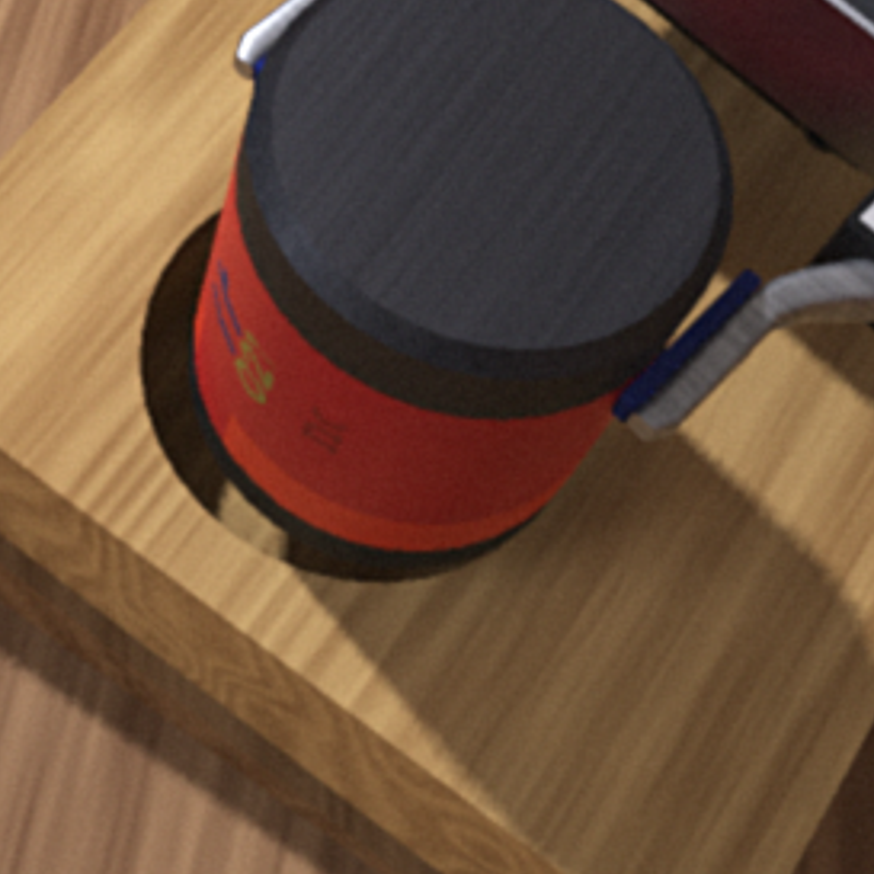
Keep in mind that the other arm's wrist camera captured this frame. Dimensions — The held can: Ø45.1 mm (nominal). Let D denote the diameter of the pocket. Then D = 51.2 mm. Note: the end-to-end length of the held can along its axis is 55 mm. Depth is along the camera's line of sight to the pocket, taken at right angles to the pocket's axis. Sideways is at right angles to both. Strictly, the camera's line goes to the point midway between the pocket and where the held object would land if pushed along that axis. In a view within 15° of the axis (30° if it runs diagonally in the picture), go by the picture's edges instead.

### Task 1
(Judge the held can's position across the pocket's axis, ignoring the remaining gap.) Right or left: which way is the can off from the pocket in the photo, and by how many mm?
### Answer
Right, 3 mm
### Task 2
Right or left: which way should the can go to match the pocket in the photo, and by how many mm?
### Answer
Left, 3 mm
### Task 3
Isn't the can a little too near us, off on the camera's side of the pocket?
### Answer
Yes
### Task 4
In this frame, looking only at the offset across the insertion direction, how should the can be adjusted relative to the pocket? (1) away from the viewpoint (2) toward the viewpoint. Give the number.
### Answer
1
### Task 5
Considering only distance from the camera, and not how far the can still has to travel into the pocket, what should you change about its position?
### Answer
Move it farther from the camera
